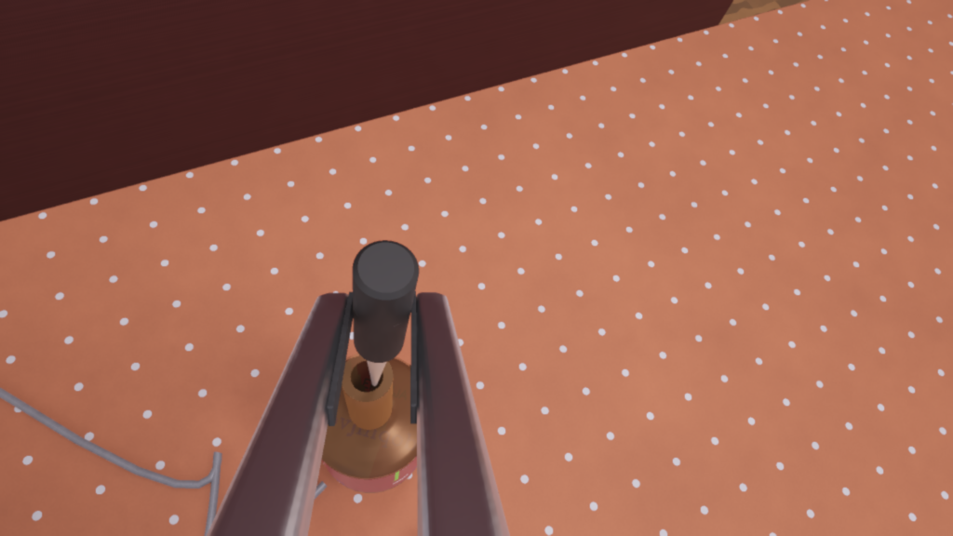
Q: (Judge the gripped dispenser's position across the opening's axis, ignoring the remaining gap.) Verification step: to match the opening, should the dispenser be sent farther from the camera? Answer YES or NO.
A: YES

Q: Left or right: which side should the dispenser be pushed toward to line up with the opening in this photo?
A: left

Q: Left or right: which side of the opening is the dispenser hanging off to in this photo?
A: right

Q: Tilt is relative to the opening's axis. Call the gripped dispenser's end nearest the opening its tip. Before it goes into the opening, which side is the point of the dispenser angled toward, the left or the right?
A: It's angled toward the left.

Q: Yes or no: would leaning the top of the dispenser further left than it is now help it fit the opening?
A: yes
